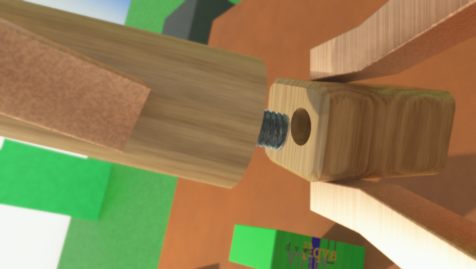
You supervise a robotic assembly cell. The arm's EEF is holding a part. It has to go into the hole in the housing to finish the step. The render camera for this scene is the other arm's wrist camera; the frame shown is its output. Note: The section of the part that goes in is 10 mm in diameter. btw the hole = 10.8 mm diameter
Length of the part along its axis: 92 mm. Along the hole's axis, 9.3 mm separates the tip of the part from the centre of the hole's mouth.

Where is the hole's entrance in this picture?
[300, 126]
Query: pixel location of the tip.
[282, 132]
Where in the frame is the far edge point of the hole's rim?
[290, 126]
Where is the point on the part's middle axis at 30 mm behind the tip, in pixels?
[168, 105]
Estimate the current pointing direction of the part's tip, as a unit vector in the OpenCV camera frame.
[0.94, 0.21, 0.25]
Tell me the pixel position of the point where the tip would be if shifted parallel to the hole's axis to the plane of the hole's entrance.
[313, 132]
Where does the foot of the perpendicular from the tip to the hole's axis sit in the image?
[271, 126]
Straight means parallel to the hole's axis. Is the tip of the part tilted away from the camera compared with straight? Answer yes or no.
no
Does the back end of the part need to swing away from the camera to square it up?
No
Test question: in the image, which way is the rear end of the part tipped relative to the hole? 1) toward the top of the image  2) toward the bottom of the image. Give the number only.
1
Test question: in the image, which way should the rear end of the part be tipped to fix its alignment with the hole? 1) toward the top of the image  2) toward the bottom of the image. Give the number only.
2
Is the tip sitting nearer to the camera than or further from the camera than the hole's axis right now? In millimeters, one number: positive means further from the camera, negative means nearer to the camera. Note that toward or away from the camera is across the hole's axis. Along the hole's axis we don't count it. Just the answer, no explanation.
-6.2
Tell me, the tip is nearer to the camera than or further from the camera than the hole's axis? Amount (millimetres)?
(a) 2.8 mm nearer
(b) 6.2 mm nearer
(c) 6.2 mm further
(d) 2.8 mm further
b
